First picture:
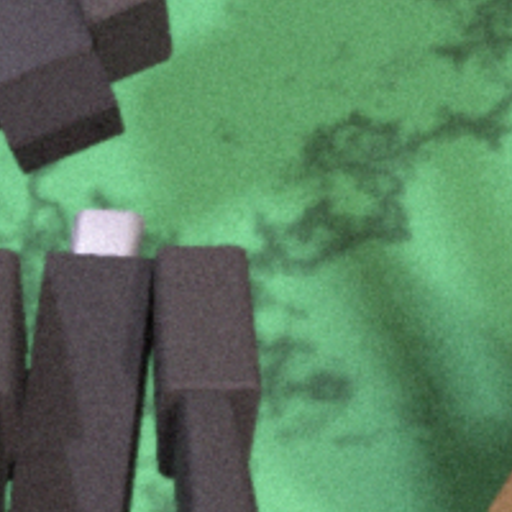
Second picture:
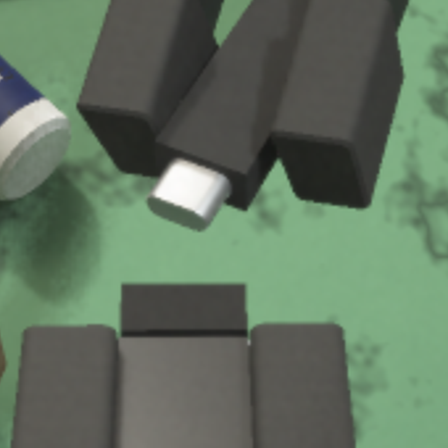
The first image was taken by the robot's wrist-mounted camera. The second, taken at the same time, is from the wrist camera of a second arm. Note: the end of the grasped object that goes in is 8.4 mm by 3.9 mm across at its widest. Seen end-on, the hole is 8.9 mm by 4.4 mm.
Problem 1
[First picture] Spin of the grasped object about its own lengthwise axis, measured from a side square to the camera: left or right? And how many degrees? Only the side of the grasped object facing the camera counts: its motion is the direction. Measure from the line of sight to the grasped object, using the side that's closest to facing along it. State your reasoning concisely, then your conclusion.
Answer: Across its tip, its midline runs from (76, 215) to (144, 219)
Square to the camera, that would run from (76, 213) to (144, 222)
So it's rolled about 11° left
Answer: 11 degrees left
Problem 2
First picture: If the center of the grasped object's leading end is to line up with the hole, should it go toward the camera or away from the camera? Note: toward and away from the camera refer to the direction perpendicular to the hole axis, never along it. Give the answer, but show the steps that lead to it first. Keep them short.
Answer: The first picture: tip at (110, 217), hole at (69, 141)
The second picture: tip at (176, 214), hole at (184, 309)
Let g be the gap along the axis, d the offset away from the first picture's camera, and s the offset to the right in the first picture
s ≈ 0.9 mm
In the first picture it looks 9.8 mm out along the axis: 0.92 g + 0.4 d = 9.8
In the second picture it looks 11.2 mm out along the axis: 0.74 g - 0.68 d = 11.2
Solving: g = 12.1 mm, d = -3.3 mm
Answer: away
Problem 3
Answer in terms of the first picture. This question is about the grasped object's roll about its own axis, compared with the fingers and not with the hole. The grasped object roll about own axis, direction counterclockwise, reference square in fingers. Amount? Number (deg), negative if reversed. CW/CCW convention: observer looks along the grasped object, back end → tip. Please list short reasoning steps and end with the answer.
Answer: Across its tip, its midline runs from (76, 215) to (144, 219)
Square in the fingers, that would run from (76, 213) to (144, 221)
So it's rolled about 7° counterclockwise
Answer: 7
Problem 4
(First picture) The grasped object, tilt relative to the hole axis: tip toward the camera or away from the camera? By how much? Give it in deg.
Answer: 10 degrees away
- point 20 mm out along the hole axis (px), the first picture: (131, 288)
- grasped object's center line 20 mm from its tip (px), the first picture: (88, 381)
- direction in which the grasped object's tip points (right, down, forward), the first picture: [0.13, -0.94, 0.32]
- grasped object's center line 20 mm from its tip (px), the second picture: (250, 99)
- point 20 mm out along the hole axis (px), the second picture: (184, 190)
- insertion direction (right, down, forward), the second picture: [0.00, 0.78, -0.62]
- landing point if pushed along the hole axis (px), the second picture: (175, 288)
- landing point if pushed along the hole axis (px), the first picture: (72, 127)
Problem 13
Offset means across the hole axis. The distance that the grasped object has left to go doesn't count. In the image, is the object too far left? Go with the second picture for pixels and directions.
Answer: Yes
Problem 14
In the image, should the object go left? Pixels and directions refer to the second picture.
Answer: No
